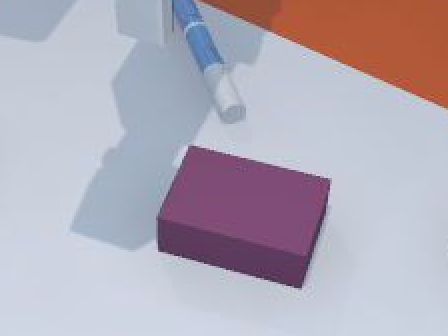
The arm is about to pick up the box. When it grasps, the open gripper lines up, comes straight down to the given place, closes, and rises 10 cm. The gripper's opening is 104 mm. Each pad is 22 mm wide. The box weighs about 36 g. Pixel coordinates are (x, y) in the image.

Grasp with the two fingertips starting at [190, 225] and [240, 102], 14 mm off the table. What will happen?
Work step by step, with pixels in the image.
Way in: a finger hits the box at [208, 211].
Answer: A finger hits the box on the way in.
